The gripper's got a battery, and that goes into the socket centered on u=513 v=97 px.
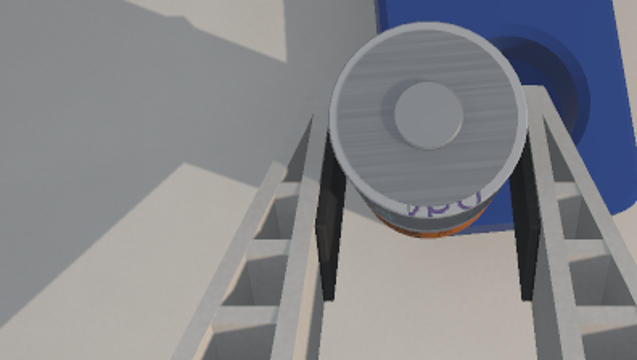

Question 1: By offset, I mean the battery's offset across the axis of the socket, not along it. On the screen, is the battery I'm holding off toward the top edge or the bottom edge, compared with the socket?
bottom
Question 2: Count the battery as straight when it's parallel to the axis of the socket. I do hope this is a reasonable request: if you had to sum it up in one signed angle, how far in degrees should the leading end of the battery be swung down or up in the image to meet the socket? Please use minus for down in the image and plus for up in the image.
-2°
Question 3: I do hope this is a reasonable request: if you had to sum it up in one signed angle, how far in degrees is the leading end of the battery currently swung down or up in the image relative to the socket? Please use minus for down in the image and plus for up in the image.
+2°
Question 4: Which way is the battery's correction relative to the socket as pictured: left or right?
Right
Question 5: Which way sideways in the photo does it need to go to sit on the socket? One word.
right
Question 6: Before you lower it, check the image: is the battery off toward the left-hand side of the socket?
Yes
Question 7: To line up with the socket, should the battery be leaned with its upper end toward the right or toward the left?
Its upper end should be leaned toward the right.
